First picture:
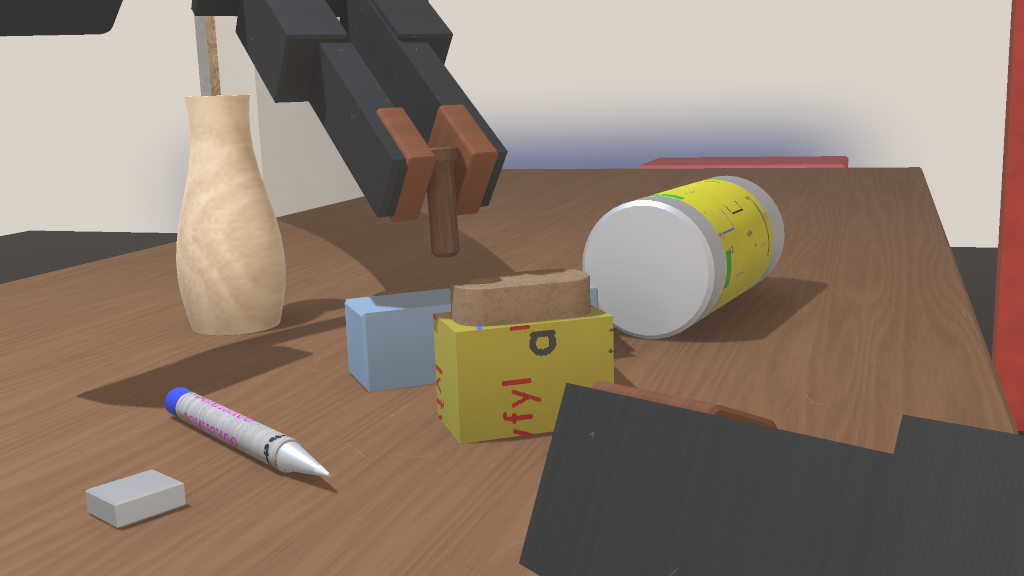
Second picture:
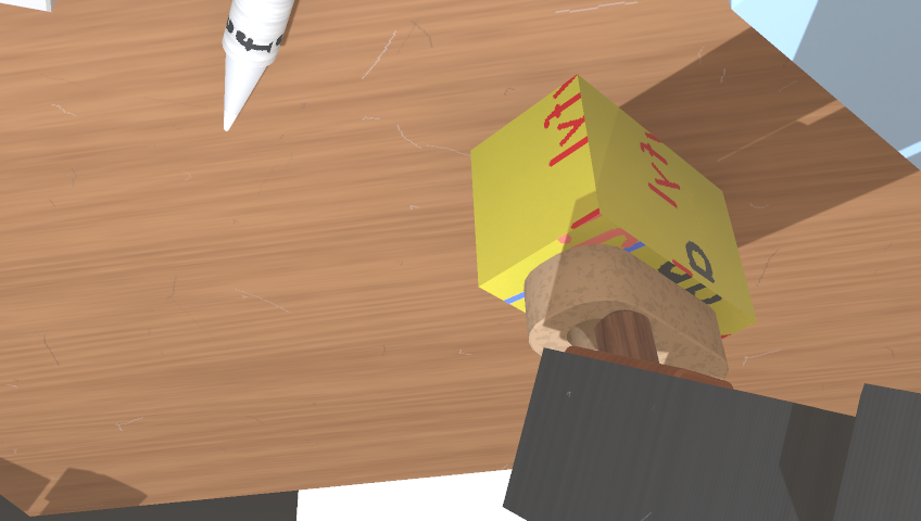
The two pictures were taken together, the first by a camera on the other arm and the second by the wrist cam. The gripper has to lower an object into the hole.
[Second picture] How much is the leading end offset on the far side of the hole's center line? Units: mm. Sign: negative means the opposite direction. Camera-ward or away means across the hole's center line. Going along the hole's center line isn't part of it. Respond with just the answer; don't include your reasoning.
-14.4

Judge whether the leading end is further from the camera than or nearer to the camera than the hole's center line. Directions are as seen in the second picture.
nearer

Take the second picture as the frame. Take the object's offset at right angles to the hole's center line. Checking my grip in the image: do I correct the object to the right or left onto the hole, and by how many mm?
Left, 4.7 mm

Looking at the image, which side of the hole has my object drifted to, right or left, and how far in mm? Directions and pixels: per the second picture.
Right, 4.7 mm

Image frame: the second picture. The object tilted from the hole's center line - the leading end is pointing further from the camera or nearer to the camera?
further
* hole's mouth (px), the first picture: (484, 280)
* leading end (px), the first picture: (445, 256)
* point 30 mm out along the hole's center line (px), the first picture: (480, 186)
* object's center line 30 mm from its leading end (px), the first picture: (438, 163)
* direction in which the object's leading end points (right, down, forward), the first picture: [0.07, 0.99, 0.15]
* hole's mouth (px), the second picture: (595, 334)
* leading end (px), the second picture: (620, 320)
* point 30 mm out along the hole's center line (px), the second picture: (617, 489)
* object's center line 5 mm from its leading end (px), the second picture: (625, 345)
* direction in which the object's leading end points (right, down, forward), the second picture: [-0.06, -0.77, 0.64]
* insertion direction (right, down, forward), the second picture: [-0.04, -0.80, 0.60]
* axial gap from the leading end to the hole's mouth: 6.9 mm
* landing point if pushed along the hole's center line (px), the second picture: (615, 286)
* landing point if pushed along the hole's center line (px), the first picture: (446, 277)

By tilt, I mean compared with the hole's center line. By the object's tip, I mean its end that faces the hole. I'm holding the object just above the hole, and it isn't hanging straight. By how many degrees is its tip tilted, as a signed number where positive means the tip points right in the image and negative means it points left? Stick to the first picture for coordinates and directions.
1.8°

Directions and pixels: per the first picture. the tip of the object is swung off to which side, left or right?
right

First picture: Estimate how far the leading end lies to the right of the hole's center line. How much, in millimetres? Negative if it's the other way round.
-12.1

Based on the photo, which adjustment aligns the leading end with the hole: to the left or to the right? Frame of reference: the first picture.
right
